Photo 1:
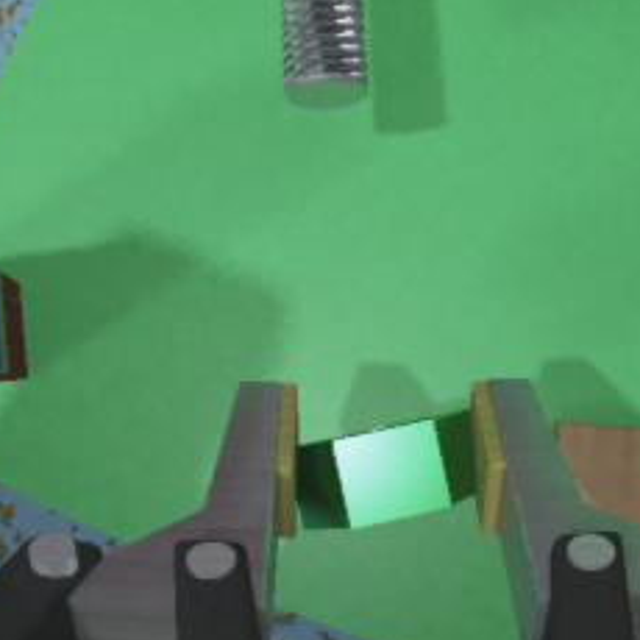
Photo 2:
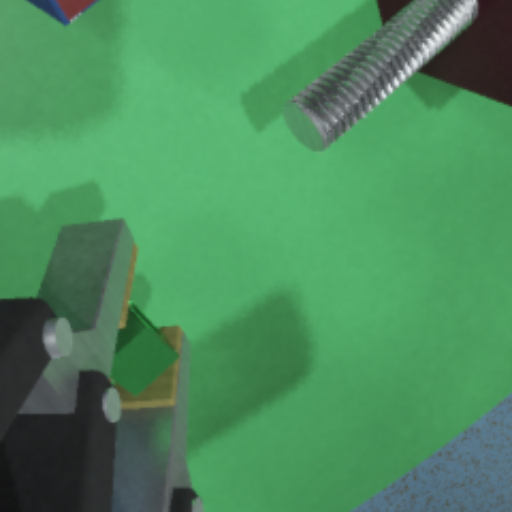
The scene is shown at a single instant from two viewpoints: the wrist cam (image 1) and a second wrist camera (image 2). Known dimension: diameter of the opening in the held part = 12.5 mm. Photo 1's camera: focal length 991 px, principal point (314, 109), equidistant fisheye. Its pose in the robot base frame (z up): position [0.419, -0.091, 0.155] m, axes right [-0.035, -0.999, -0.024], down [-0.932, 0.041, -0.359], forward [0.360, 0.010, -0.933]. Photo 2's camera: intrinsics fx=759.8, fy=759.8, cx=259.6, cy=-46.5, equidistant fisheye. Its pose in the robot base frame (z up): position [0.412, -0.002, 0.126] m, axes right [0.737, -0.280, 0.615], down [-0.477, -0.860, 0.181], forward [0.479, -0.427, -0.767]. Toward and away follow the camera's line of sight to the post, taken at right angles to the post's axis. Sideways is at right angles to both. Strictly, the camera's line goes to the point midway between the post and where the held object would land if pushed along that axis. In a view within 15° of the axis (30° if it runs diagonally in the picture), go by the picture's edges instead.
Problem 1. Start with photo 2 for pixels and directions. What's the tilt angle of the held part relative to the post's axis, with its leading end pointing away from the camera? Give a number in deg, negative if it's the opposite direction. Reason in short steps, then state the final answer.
If it were straight, the held part would be seen about 85° from end-on
It's seen about 93° from end-on
Its tail end leans 93 - 85 = 8° further from the camera, so its leading end points nearer to the camera
Final answer: -8
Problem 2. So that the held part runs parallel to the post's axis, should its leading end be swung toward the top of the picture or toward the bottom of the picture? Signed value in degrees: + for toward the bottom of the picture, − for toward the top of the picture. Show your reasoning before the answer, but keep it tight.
Leading end at (135, 309)
10 mm back along its center line: (92, 347)
If it were straight, that would be at (88, 343)
The difference has a component of 5.4 px toward the bottom of the picture
At about 6.02 px/mm, that's 5.4 / 6.02 = 0.9 mm
Its tail end leans asin(0.9 / 10) = 5° that way, so its leading end points toward the top of the picture
Final answer: 5
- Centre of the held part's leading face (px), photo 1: (377, 428)
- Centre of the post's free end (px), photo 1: (326, 95)
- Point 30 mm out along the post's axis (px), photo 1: (335, 315)
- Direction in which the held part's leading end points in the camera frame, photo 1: [-0.20, -0.93, 0.32]
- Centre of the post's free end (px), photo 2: (302, 128)
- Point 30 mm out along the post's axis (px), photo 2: (177, 226)
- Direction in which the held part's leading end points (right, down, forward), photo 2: [0.71, -0.61, 0.37]
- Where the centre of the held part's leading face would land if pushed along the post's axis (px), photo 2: (327, 156)
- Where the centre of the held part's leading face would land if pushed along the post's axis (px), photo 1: (359, 79)
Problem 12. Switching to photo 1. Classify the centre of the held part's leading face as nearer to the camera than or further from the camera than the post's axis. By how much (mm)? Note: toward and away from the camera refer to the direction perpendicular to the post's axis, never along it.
5.3 mm nearer
